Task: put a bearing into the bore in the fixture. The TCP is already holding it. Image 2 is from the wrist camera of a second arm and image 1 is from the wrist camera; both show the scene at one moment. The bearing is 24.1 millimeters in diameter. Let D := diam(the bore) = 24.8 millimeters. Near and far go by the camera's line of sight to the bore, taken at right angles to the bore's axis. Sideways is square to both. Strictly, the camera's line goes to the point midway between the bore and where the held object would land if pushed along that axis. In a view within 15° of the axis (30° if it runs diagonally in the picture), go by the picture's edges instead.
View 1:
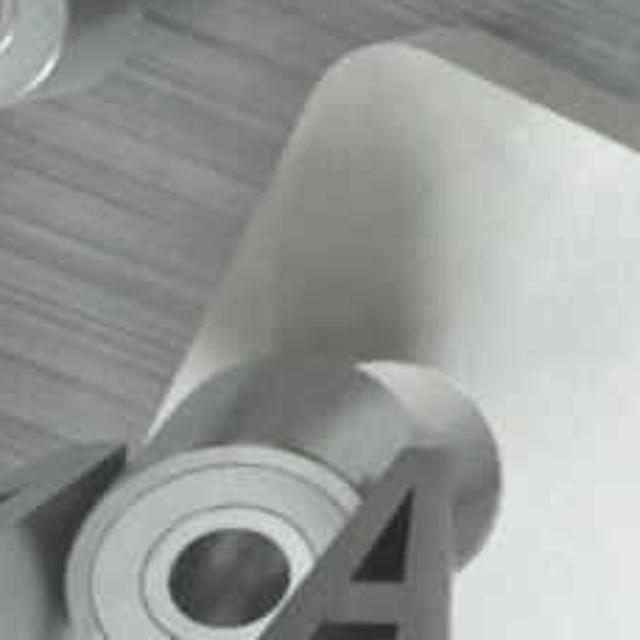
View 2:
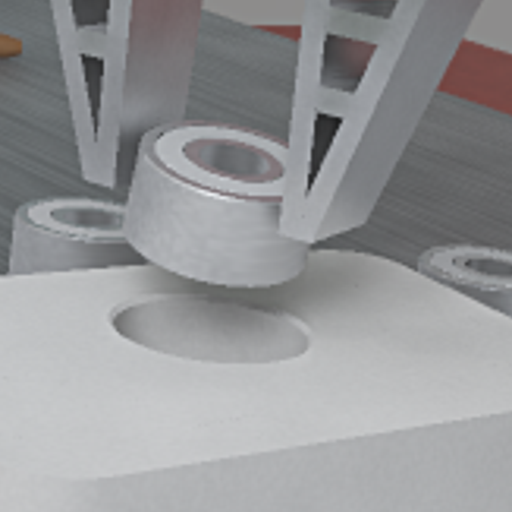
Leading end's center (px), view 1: (289, 471)
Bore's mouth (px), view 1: (382, 479)
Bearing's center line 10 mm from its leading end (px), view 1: (239, 562)
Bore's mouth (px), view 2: (212, 326)
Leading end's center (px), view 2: (215, 240)
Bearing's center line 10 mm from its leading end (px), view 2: (231, 170)
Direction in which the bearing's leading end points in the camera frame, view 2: [-0.24, 0.92, 0.31]
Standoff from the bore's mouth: 8.7 mm
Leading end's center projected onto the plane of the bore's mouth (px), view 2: (206, 305)
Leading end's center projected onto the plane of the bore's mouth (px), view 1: (336, 416)

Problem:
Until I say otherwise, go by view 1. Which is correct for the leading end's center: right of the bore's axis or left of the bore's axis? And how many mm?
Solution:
8.0 mm left

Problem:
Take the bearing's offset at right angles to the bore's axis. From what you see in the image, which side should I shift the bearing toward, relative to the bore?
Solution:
The right

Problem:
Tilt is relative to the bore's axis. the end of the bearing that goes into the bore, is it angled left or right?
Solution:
left

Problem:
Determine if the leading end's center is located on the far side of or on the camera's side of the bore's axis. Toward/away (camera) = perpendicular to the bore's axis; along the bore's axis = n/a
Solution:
Camera's side

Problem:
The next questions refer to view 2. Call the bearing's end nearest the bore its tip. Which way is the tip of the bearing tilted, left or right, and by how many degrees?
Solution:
Left, 5 degrees

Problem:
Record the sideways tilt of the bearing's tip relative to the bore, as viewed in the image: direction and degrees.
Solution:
Left, 5°

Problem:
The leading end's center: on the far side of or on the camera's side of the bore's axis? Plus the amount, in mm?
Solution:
8.3 mm to the far side
